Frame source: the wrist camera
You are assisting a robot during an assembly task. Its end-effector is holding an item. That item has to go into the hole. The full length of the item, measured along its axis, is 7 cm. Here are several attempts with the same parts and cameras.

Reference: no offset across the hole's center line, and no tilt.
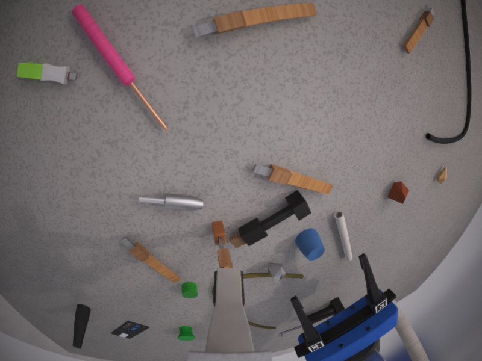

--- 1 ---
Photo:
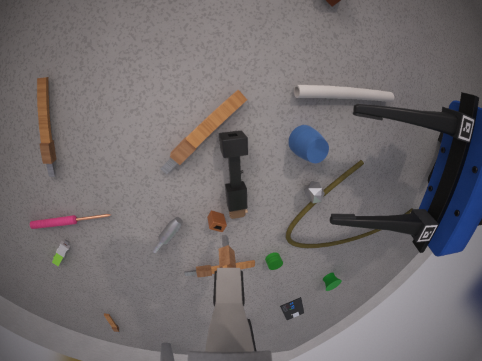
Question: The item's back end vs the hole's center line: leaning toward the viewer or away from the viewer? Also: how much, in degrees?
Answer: away, 5°
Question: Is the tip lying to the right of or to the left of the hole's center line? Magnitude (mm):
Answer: right, 3.6 mm
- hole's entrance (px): (218, 227)

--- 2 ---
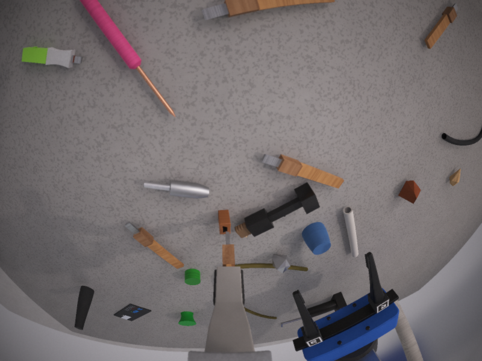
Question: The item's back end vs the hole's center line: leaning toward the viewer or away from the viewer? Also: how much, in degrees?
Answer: away, 5°
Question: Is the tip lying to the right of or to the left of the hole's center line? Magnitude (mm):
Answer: right, 1.3 mm
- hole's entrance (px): (225, 229)

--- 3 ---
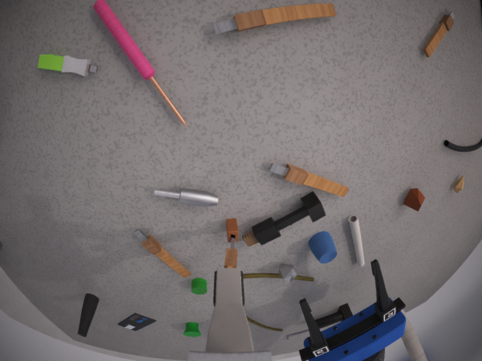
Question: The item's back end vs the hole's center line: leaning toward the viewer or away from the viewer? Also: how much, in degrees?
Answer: toward, 1°
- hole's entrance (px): (233, 237)

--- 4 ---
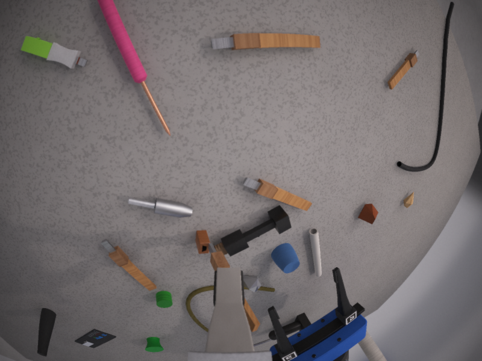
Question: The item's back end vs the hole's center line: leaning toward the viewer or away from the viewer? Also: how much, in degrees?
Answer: toward, 1°
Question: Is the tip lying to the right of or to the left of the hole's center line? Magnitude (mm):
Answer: right, 4.7 mm
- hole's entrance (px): (204, 248)

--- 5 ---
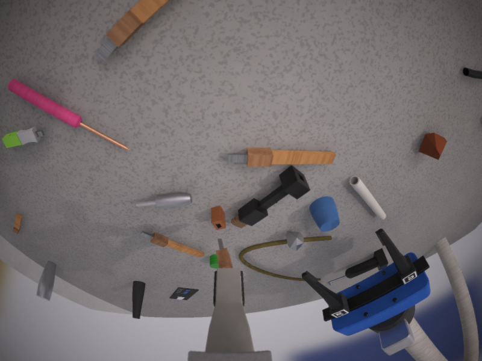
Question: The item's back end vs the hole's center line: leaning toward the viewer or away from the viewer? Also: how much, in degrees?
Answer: toward, 14°
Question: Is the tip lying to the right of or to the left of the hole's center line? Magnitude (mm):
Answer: right, 0.5 mm
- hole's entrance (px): (218, 225)

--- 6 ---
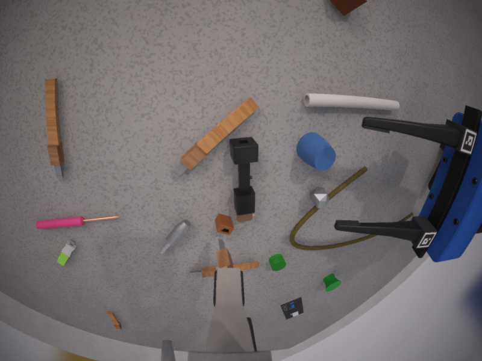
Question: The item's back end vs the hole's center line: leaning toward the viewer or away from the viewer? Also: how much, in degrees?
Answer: toward, 1°
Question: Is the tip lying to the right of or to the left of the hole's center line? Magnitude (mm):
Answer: left, 4.9 mm
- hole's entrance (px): (225, 230)

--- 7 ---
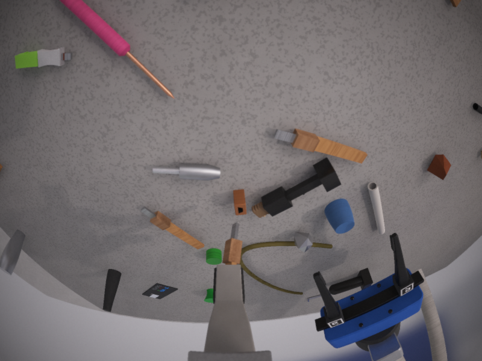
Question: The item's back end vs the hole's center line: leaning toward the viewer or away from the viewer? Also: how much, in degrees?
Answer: away, 13°
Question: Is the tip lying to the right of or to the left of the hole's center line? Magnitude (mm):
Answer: left, 3.6 mm
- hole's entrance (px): (240, 210)
